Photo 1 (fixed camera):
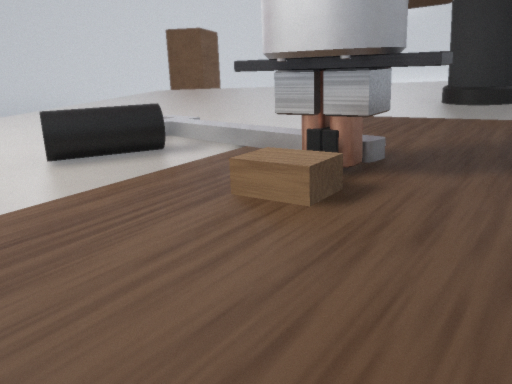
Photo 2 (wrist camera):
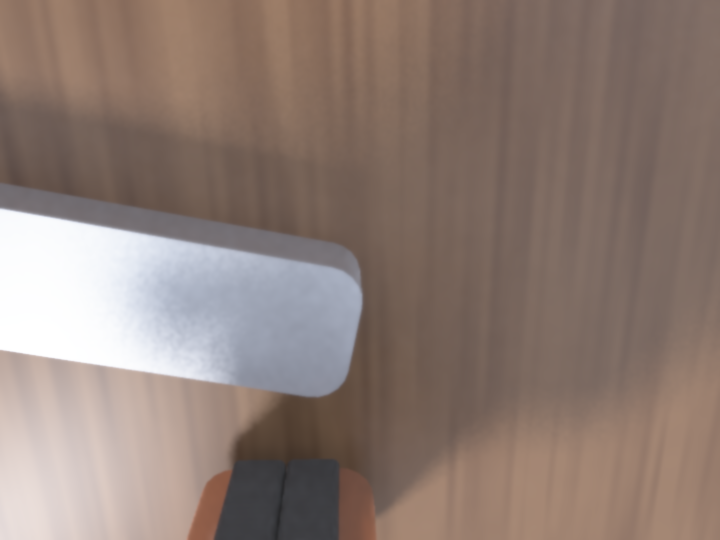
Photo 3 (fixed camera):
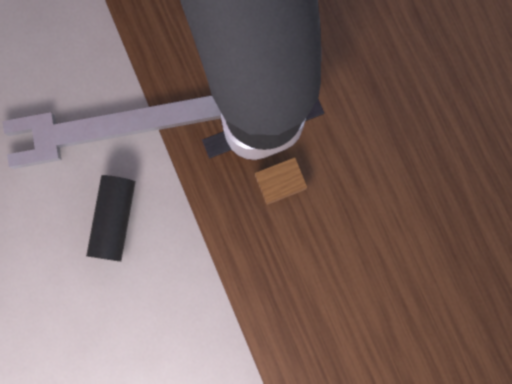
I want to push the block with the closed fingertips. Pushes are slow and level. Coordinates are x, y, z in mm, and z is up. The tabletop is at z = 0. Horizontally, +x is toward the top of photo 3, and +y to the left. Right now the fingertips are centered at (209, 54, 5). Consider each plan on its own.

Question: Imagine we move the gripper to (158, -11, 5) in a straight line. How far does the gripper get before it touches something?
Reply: About 22 mm

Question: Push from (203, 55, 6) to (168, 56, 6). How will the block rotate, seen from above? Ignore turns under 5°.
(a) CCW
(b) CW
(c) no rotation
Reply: a

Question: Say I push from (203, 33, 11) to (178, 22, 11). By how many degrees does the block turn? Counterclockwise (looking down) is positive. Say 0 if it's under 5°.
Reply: -37
